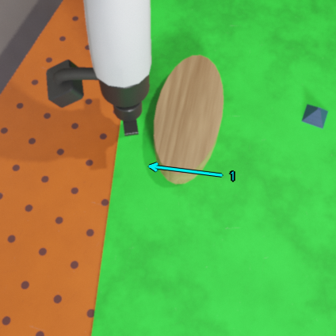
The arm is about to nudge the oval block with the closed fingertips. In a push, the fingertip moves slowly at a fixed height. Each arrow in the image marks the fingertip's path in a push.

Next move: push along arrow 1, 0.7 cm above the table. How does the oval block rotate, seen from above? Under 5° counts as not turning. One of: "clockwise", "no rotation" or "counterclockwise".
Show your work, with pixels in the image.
The push goes from (221, 175) to (150, 166).
In the image, it goes mostly left.
The center of mass is at (188, 117).
The push's line passes below the center of mass.
Pushing left, below the center of mass, turns it clockwise.
Answer: clockwise
